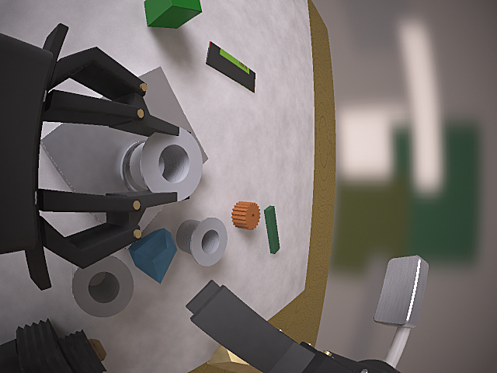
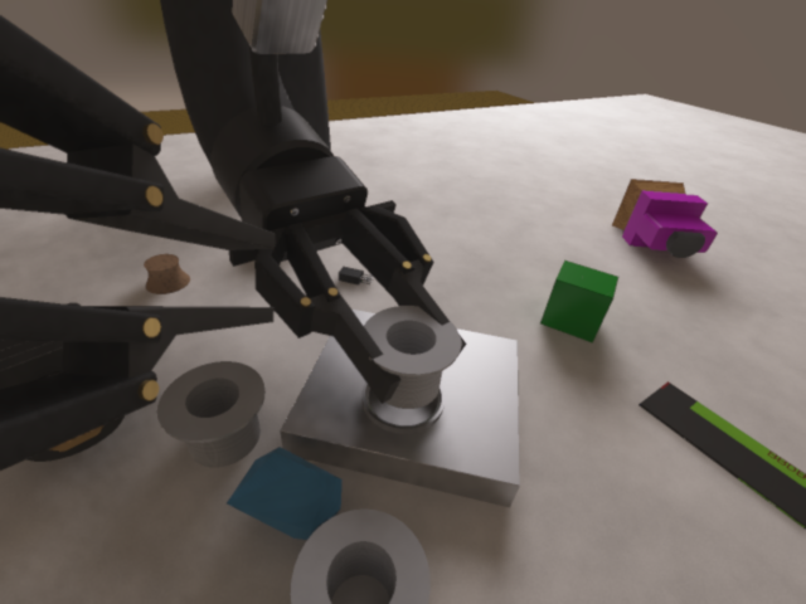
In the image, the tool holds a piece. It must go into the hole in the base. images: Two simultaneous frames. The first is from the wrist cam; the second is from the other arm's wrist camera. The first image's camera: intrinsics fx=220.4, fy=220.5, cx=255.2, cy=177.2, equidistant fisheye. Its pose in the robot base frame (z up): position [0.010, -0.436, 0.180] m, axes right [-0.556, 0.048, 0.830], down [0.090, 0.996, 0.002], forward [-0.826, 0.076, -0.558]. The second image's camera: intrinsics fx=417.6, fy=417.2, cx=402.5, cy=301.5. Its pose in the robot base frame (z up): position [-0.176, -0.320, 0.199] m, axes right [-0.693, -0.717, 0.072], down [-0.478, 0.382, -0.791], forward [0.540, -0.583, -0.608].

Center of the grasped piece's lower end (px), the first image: [150, 165]
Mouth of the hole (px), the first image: [148, 168]
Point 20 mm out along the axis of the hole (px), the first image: [160, 167]
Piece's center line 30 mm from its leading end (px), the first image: [172, 163]
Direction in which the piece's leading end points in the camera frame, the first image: [-0.83, 0.00, 0.56]
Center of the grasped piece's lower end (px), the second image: [406, 381]
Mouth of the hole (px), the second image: [403, 393]
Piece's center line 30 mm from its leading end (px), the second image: [410, 341]
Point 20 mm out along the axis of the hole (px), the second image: [406, 368]
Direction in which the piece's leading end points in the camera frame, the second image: [-0.07, 0.79, 0.61]
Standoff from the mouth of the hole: 7.3 mm
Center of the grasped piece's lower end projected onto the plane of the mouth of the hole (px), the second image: [405, 390]
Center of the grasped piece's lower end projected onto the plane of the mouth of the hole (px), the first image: [146, 166]
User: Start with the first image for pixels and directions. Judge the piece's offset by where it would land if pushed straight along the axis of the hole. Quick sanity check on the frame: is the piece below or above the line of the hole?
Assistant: Above
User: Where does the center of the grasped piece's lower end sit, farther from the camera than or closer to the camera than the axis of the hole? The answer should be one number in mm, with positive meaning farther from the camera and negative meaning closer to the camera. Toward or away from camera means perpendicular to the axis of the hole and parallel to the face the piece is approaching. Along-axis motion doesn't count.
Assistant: -1.2
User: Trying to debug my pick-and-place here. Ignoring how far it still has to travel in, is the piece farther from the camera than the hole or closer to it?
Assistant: Closer
